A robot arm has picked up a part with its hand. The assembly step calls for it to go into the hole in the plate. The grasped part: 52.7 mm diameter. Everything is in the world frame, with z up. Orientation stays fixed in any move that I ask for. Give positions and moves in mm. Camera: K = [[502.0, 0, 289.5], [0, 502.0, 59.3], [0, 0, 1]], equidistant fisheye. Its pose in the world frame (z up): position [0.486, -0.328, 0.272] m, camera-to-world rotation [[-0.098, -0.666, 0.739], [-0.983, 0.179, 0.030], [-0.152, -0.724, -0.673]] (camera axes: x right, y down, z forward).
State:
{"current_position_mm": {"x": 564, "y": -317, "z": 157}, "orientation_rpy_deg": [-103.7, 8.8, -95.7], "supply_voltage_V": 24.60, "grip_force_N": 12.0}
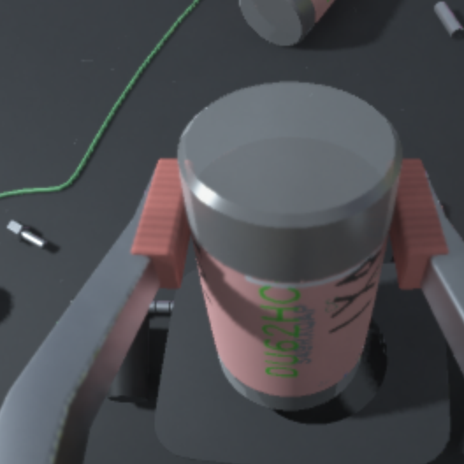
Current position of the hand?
{"x": 564, "y": -317, "z": 157}
